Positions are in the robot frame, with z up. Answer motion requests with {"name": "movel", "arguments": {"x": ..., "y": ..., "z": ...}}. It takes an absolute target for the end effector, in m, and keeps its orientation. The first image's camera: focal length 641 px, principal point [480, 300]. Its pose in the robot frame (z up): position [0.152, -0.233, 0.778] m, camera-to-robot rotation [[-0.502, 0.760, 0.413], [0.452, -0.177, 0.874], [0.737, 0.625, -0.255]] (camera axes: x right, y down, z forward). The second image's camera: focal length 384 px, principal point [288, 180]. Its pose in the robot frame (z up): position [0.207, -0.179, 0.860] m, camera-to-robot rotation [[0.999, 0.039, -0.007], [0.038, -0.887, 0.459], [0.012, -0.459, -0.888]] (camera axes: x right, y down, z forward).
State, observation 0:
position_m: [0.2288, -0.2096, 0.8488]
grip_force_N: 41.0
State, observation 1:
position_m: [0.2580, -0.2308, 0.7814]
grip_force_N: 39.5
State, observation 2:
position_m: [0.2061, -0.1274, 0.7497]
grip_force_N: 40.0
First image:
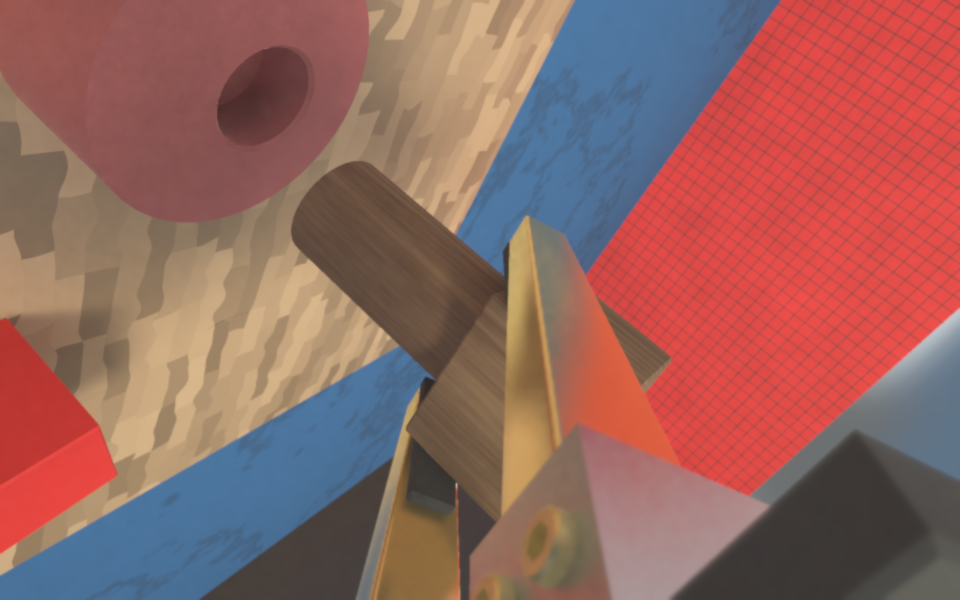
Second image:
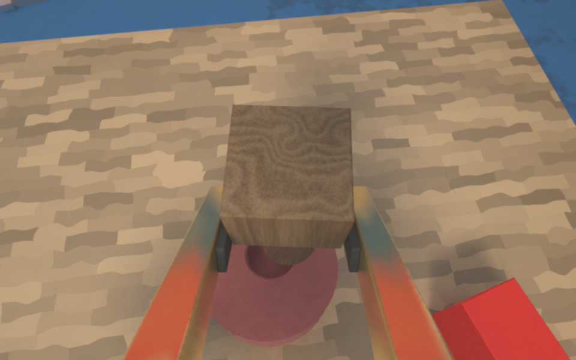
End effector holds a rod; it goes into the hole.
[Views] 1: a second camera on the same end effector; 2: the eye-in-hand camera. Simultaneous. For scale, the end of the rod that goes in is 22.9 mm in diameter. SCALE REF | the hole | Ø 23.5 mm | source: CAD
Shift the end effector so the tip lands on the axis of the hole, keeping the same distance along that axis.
{"name": "movel", "arguments": {"x": 0.1982, "y": -0.1261, "z": 0.7497}}
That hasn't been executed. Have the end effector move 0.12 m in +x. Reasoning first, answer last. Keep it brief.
Now at [0.2061, -0.1274, 0.7497]
Move by [0.1200, 0.0000, 0.0000]
x: 0.2061 + 0.1200 = 0.3261
y: -0.1274 + 0.0000 = -0.1274
z: 0.7497 + 0.0000 = 0.7497
=> {"name": "movel", "arguments": {"x": 0.3261, "y": -0.1274, "z": 0.7497}}
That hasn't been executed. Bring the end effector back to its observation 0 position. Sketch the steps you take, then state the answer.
Now at [0.2061, -0.1274, 0.7497]
Move by [0.0227, -0.0822, 0.0991]
x: 0.2061 + 0.0227 = 0.2288
y: -0.1274 - 0.0822 = -0.2096
z: 0.7497 + 0.0991 = 0.8488
=> {"name": "movel", "arguments": {"x": 0.2288, "y": -0.2096, "z": 0.8488}}
